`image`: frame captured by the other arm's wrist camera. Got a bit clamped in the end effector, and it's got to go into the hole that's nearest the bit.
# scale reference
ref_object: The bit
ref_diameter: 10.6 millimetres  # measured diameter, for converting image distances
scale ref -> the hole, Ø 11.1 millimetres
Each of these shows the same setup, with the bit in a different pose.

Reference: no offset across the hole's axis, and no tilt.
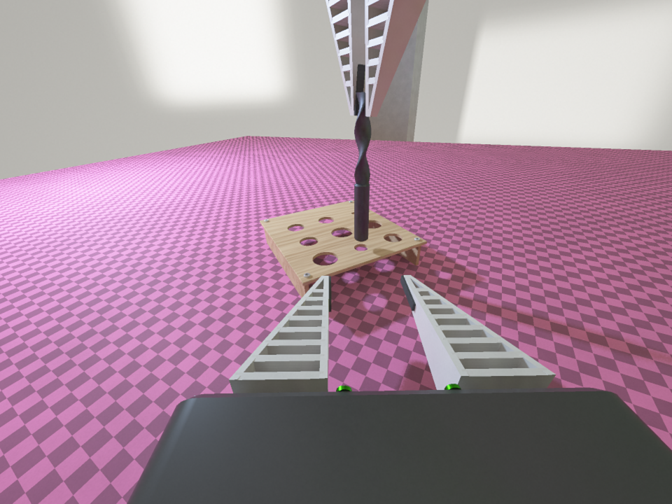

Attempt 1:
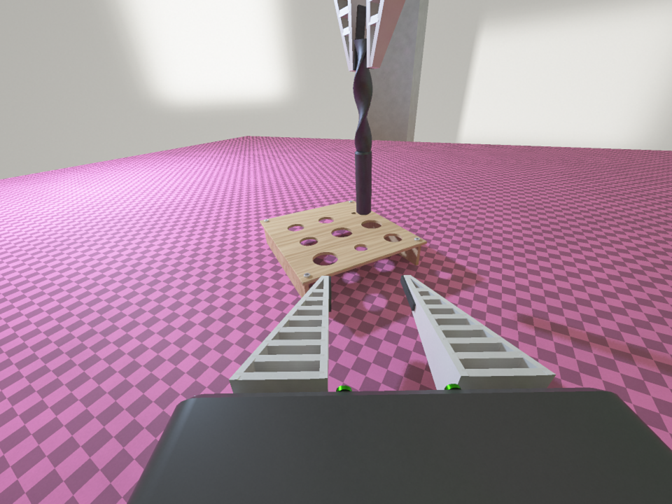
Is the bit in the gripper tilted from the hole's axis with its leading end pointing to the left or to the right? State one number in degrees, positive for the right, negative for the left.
1.4

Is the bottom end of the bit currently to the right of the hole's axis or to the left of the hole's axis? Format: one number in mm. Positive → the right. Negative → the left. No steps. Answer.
2

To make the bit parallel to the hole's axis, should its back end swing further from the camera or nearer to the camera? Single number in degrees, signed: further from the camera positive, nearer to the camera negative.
7.2

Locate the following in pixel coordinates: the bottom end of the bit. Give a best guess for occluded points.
(363, 212)

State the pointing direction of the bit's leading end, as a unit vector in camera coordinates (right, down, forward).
[0.07, 0.79, 0.61]

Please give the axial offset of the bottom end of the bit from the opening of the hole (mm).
30 mm

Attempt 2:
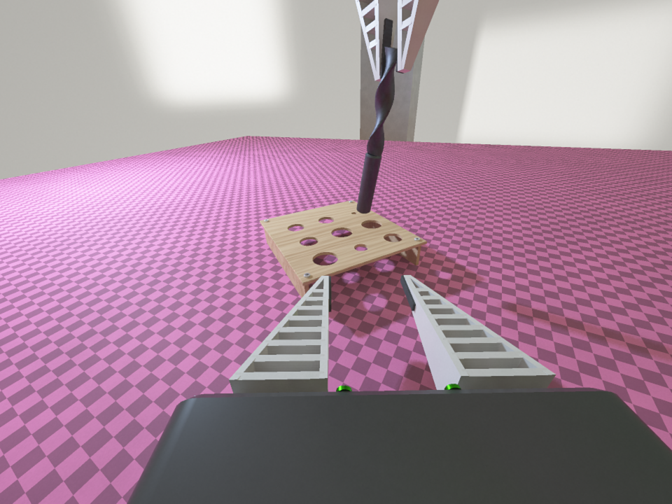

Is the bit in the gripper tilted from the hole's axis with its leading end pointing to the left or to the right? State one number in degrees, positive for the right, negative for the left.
-8.1

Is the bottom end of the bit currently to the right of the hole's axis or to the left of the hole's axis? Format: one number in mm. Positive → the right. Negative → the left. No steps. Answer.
1

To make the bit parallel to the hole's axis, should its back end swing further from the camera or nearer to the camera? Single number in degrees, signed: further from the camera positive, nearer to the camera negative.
11.3

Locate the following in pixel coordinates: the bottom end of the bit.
(363, 210)

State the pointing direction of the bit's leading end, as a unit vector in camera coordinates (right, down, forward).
[-0.09, 0.73, 0.68]

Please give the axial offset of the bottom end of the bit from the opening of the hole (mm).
28 mm

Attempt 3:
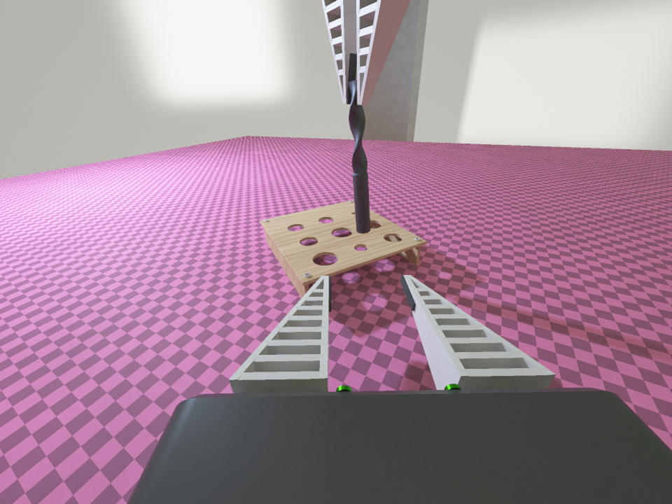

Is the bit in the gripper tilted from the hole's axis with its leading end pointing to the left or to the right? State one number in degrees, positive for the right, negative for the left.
4.1

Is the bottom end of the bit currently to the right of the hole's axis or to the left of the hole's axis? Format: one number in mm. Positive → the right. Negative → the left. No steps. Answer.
2

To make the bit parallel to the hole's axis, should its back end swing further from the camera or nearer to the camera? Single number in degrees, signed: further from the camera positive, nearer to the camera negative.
-5.8

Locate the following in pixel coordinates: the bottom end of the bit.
(363, 231)

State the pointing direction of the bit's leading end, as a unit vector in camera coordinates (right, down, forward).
[0.10, 0.90, 0.42]

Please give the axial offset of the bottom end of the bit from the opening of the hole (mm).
14 mm

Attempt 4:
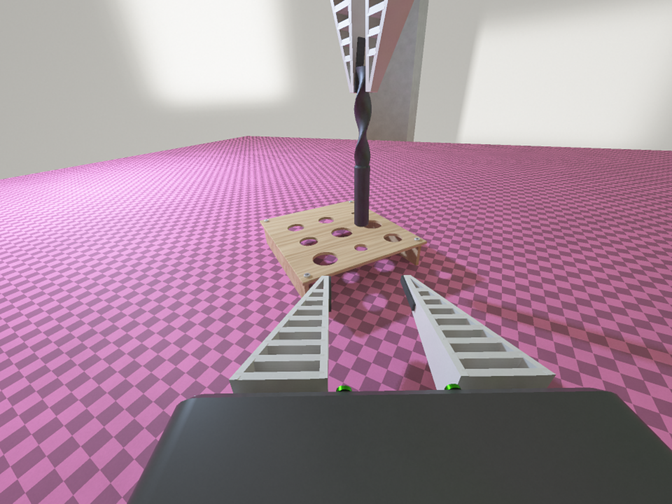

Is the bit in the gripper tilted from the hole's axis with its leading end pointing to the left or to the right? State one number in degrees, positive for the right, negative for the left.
0.1

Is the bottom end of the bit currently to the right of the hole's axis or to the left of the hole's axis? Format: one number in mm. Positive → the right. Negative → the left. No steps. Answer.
0

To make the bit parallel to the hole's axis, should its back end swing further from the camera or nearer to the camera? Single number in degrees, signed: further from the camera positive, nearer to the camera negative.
0.0

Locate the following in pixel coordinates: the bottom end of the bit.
(361, 224)

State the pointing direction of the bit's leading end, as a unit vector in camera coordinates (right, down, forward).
[0.04, 0.86, 0.51]

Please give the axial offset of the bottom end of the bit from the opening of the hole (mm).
19 mm

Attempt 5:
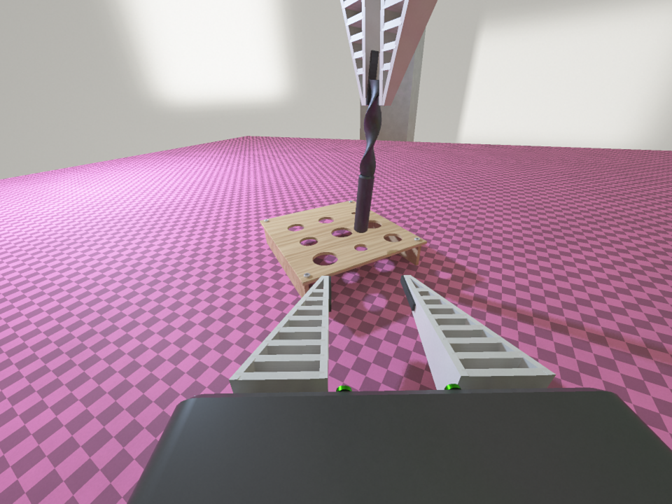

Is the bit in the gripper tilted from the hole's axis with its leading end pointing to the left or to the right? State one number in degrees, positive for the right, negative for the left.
-4.9

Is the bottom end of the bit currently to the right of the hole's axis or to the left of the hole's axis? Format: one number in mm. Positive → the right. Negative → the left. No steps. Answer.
-1

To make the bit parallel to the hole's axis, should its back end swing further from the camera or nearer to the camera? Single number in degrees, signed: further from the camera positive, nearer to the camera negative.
4.5

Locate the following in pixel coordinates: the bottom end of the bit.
(360, 230)

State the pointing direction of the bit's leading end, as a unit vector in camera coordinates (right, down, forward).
[-0.04, 0.81, 0.58]

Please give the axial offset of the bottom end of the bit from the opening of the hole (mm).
13 mm

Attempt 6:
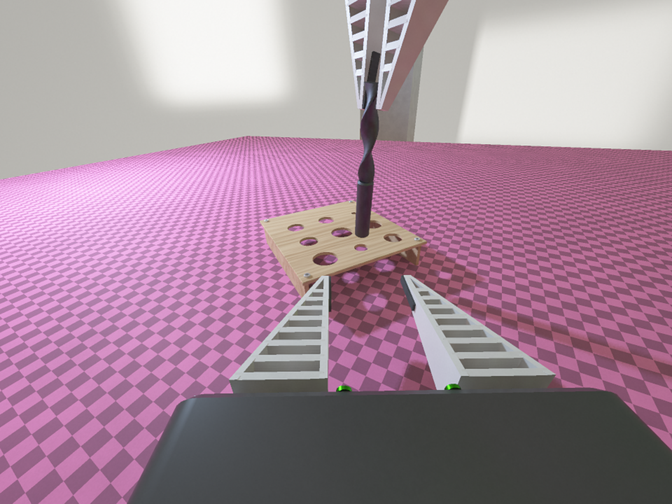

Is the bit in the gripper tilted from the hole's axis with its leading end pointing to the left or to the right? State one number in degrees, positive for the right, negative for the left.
-2.6

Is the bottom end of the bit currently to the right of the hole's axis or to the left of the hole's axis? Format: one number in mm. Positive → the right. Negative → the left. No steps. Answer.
0

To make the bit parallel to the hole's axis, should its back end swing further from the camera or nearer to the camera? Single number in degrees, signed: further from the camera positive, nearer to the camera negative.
9.6

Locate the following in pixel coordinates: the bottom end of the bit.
(361, 234)

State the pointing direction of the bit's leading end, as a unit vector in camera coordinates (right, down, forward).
[0.01, 0.76, 0.65]

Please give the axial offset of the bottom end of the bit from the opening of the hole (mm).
12 mm

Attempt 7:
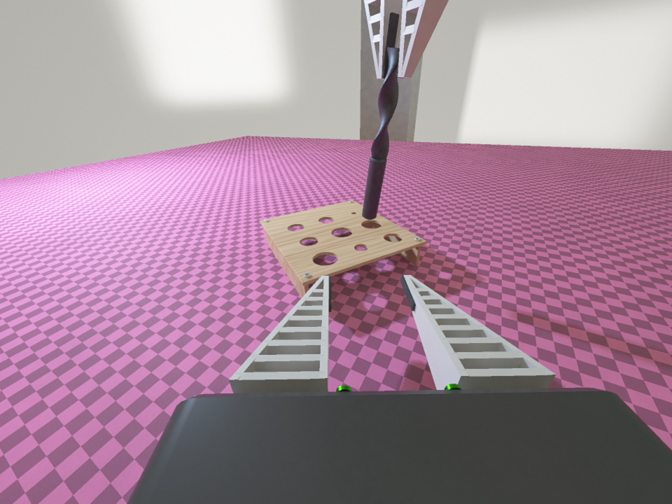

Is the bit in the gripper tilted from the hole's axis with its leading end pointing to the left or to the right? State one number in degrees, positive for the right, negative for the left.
-6.2

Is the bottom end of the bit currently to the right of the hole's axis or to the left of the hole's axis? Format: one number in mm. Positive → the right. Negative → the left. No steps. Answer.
5

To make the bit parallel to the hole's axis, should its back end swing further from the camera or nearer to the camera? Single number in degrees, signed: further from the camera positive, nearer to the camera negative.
9.3

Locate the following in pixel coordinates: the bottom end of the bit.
(369, 216)

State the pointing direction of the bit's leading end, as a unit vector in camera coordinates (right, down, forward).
[-0.05, 0.76, 0.65]

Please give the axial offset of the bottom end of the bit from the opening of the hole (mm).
26 mm
